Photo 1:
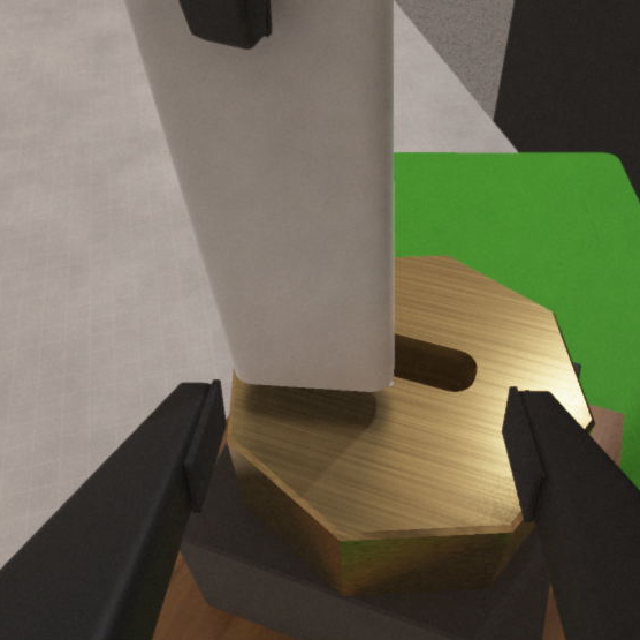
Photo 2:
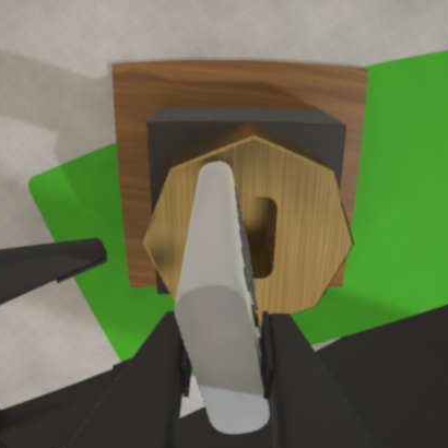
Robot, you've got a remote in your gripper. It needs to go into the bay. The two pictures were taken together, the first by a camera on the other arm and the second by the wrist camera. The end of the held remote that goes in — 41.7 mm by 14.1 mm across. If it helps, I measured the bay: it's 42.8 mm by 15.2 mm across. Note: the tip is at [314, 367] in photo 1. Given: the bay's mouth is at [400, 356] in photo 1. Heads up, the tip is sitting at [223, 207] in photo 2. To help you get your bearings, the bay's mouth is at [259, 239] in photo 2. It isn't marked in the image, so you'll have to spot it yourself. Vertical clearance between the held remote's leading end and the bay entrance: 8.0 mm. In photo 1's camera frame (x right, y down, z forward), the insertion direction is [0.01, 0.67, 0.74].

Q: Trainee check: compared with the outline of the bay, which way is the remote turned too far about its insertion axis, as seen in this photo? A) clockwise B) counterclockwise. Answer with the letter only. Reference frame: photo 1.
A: B
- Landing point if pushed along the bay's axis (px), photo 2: [222, 201]

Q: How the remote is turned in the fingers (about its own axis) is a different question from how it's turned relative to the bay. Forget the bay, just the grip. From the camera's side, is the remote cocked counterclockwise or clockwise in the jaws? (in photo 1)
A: counterclockwise

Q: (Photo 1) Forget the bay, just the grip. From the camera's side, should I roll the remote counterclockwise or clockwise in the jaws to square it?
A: clockwise
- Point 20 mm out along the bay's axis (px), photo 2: [263, 259]
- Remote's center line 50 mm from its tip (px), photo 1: [290, 212]

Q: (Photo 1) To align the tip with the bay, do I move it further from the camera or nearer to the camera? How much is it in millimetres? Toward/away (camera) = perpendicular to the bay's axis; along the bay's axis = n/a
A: Further, 10.5 mm

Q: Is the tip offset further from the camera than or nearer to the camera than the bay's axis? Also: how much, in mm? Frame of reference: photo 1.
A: Nearer, 10.5 mm

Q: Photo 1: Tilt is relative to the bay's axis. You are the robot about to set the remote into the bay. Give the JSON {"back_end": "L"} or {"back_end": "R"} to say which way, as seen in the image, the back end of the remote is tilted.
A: {"back_end": "L"}
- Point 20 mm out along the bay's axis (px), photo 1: [404, 306]
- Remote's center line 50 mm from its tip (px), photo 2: [224, 255]
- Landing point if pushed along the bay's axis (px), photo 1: [315, 385]

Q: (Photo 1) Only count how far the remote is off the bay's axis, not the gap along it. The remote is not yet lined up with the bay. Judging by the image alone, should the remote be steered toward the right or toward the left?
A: Toward the right

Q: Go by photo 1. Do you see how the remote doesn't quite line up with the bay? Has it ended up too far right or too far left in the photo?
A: It's ended up too far left.
